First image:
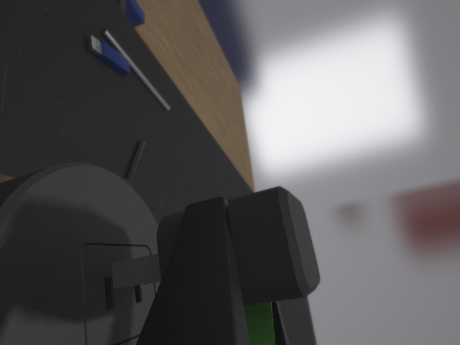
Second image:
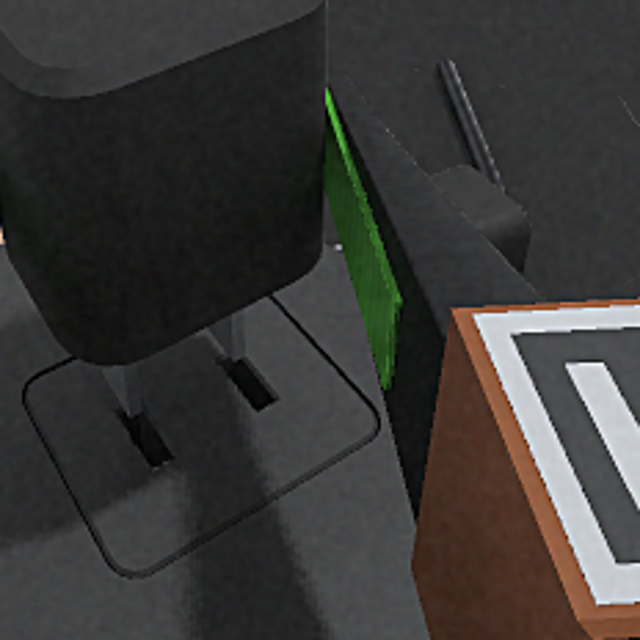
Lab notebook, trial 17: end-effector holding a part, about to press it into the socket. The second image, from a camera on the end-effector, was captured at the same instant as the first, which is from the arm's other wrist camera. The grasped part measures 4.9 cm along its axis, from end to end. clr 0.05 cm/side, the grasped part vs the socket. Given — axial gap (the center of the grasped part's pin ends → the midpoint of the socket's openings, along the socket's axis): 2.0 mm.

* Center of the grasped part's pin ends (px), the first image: (128, 274)
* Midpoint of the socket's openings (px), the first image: (124, 290)
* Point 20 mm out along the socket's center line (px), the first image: (190, 278)
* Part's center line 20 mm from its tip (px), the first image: (193, 261)
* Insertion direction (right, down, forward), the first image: [-0.93, 0.24, 0.27]
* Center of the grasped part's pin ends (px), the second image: (174, 367)
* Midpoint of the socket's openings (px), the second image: (196, 405)
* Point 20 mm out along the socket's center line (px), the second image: (193, 267)
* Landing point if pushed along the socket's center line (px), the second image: (175, 379)
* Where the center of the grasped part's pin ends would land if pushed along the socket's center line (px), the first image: (122, 275)

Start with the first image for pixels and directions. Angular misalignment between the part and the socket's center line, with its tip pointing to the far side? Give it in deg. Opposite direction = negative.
2

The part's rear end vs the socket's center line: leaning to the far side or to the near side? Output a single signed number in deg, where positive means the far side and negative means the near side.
-2

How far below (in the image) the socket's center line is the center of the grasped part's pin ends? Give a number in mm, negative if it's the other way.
-4

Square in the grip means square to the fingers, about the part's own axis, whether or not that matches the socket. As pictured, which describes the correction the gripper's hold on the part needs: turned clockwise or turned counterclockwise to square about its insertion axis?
It needs to be turned clockwise.

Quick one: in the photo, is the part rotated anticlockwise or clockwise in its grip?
It's rotated anticlockwise in its grip.

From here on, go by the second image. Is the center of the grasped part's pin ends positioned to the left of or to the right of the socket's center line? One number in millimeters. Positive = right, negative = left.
-2

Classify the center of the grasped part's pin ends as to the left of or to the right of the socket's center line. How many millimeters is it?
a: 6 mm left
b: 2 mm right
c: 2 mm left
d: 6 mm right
c
